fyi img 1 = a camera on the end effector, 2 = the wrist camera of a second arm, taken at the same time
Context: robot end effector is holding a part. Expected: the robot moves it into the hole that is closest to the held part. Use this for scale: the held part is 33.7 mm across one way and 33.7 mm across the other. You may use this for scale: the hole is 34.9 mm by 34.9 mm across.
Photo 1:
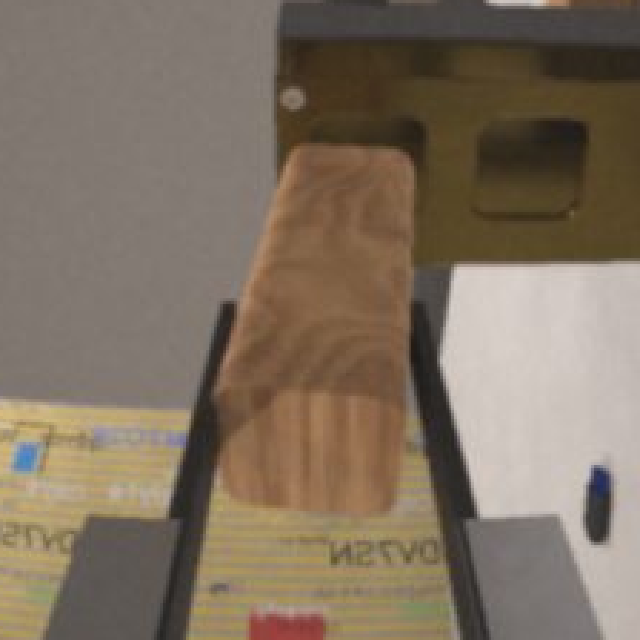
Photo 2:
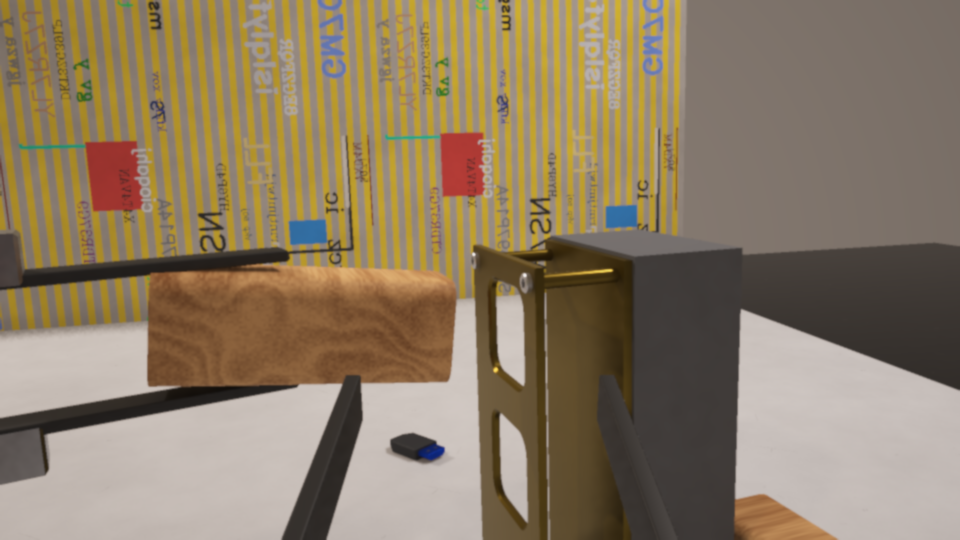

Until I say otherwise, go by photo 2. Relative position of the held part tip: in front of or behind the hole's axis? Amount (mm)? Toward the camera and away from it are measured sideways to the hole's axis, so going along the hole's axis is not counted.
in front, 4.8 mm

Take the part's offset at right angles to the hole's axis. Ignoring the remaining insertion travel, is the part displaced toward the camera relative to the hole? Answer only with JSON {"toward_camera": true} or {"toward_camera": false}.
{"toward_camera": true}

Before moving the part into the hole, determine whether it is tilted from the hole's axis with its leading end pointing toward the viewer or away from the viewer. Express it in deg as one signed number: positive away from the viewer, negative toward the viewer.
1

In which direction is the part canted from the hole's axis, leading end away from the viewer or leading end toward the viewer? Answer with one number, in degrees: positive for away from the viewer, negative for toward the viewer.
1

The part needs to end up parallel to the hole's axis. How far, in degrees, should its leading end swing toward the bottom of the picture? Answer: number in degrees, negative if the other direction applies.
-6

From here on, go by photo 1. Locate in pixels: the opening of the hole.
[367, 170]

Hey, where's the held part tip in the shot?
[349, 202]

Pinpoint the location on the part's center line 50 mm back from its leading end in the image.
[330, 320]

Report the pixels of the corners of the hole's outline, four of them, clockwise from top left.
[308, 117], [428, 117], [421, 219], [309, 219]

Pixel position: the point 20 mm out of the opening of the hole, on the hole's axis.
[370, 204]

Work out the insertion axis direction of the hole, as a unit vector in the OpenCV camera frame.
[0.00, -0.50, 0.87]

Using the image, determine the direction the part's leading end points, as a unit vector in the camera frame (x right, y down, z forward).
[0.11, -0.50, 0.86]

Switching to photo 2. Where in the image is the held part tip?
[440, 324]

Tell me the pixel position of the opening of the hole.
[505, 332]

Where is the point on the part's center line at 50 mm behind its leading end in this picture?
[288, 322]

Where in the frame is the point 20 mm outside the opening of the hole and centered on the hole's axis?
[450, 338]

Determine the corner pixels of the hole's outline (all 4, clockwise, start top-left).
[487, 276], [521, 292], [523, 394], [490, 366]

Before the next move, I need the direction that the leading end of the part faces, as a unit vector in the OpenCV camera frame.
[0.95, 0.03, 0.31]

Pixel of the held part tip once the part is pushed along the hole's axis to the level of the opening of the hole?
[507, 317]

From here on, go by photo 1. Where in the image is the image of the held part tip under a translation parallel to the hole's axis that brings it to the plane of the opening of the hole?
[347, 160]
